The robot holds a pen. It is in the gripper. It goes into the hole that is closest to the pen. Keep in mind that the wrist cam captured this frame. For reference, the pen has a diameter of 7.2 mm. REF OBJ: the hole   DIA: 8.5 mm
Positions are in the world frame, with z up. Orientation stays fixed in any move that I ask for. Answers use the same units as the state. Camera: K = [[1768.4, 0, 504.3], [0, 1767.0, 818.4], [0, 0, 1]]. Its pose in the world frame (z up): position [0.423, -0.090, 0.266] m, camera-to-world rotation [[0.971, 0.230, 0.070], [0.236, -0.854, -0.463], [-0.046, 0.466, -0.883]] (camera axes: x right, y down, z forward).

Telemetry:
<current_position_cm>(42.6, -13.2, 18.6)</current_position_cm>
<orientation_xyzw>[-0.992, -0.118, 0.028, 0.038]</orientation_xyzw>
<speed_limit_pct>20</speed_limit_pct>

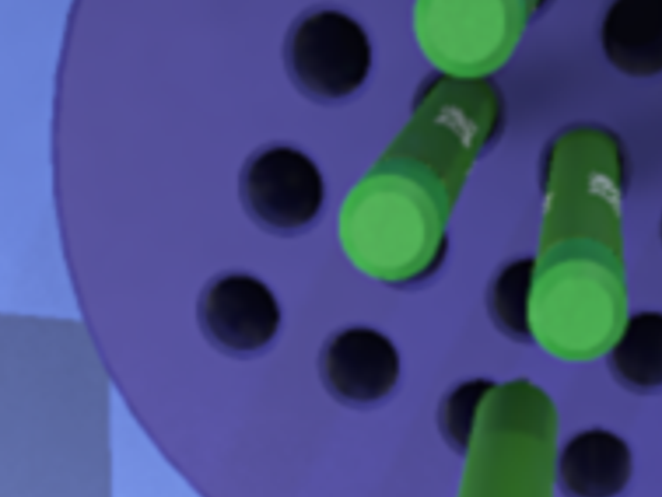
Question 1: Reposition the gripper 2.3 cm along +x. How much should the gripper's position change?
(2.3, 0.0, 0.0)
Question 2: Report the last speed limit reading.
20%
